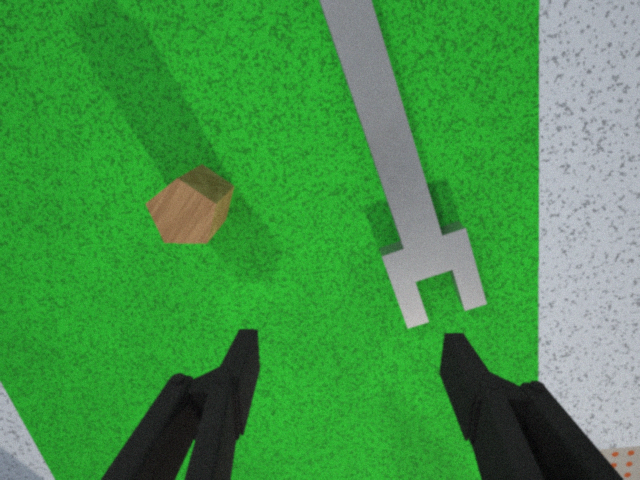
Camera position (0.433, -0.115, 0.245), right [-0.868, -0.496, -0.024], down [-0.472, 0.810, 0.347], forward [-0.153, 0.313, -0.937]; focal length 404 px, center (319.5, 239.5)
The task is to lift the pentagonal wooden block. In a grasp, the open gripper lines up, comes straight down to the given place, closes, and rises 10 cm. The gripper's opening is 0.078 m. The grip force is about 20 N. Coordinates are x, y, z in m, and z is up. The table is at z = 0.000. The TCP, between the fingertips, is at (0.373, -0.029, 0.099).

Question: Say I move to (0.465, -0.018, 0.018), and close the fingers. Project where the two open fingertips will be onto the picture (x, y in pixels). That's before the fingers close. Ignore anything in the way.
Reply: (134, 213) and (266, 214)

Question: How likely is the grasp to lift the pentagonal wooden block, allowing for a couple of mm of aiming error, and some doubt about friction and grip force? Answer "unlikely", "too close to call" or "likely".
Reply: likely

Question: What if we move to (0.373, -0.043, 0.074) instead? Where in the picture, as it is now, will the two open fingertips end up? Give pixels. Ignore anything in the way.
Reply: (281, 296) and (445, 299)

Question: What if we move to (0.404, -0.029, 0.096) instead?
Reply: (194, 314) and (378, 317)

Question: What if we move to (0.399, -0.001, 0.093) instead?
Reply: (184, 360) and (355, 364)

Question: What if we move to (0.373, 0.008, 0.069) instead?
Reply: (237, 365) and (385, 368)

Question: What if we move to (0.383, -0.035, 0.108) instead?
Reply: (240, 341) and (435, 345)

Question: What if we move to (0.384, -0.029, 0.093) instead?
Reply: (239, 330) and (417, 333)

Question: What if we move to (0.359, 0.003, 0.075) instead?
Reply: (264, 378) and (416, 381)

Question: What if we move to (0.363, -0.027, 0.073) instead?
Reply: (284, 330) and (442, 333)
